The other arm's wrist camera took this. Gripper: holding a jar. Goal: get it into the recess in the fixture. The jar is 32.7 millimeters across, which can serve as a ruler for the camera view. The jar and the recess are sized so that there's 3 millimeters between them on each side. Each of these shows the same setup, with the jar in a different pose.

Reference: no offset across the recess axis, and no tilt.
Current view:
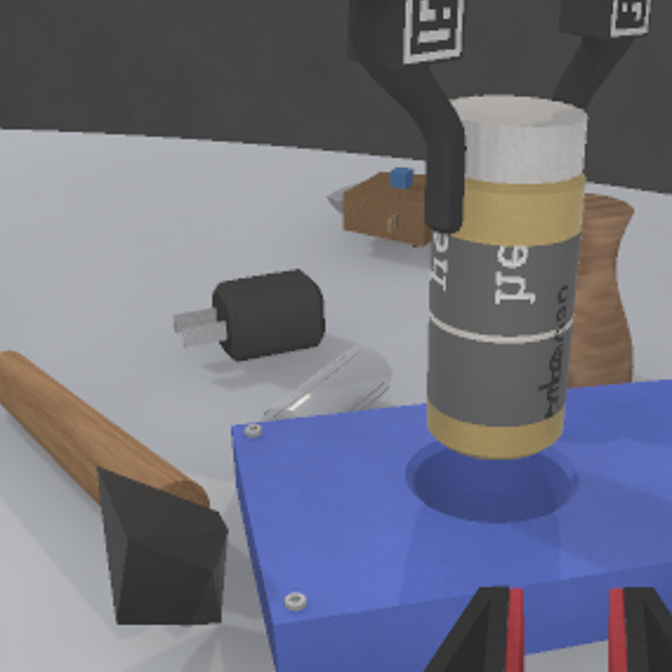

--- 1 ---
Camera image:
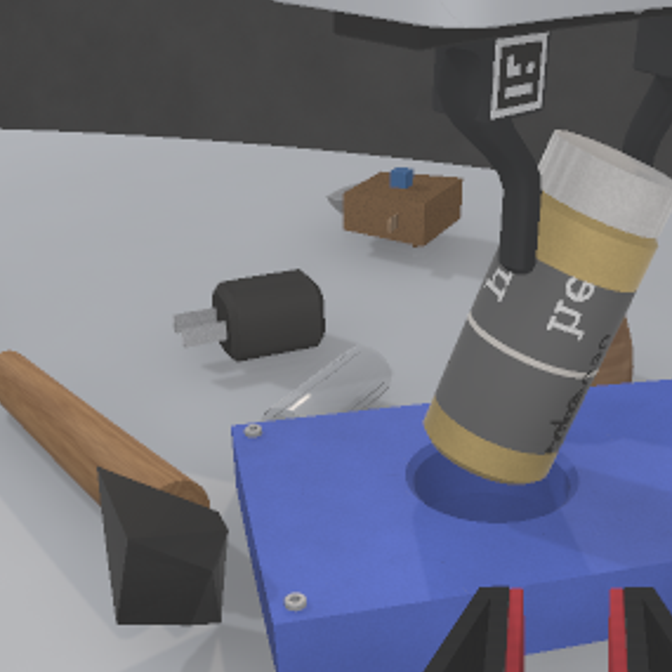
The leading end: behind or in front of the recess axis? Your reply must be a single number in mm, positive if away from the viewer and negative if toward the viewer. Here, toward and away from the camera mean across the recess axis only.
0.0

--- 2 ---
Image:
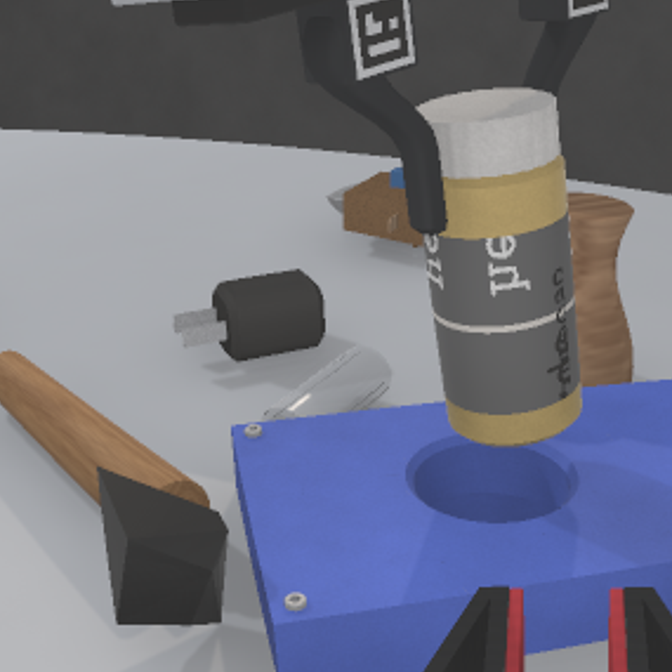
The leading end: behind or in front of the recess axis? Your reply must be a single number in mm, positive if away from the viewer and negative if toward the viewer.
+5.6
